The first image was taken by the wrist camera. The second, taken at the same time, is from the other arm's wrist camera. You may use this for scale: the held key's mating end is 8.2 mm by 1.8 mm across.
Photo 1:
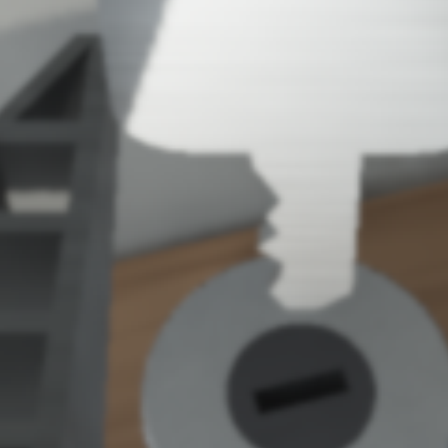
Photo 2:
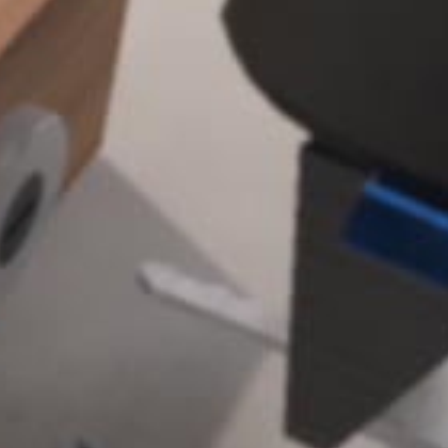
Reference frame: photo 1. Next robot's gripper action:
Roll the held key 16° counterclockwise, as seen from its back end. Then slide it straight in.
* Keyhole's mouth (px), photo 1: (301, 391)
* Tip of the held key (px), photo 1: (302, 298)
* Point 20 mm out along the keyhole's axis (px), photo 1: (302, 292)
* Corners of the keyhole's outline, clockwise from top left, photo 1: (251, 391), (342, 367), (350, 391), (258, 415)
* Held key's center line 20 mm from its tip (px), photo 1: (304, 178)
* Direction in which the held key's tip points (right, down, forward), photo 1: [-0.01, 0.59, 0.81]
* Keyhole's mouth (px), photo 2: (19, 219)
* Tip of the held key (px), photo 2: (140, 271)
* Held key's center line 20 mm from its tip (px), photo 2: (279, 329)
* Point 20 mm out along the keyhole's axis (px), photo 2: (150, 274)
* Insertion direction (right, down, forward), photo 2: [-0.86, -0.41, 0.29]
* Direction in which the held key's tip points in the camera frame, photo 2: [-0.86, -0.41, 0.29]
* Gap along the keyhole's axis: 19 mm
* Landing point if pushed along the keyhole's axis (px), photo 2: (19, 220)
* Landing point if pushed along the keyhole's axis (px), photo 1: (300, 390)
